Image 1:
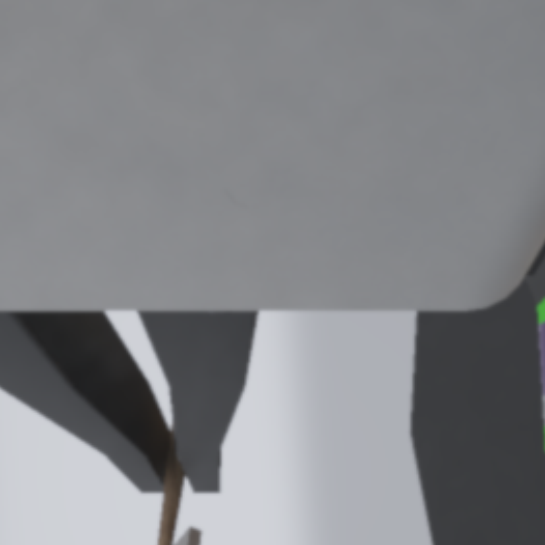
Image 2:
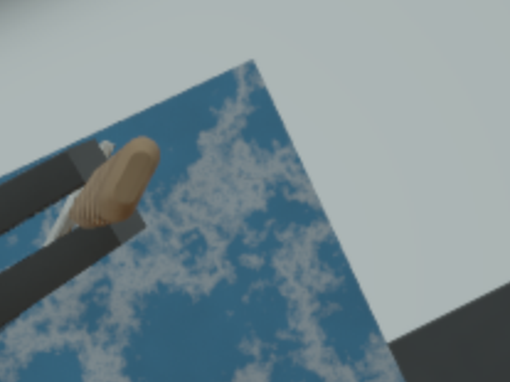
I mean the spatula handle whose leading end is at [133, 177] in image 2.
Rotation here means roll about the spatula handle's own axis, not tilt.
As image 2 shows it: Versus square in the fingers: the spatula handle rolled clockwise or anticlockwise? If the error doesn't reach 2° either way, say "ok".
anticlockwise
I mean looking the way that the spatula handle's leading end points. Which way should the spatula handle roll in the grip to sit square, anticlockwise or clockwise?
anticlockwise
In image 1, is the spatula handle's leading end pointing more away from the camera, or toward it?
away
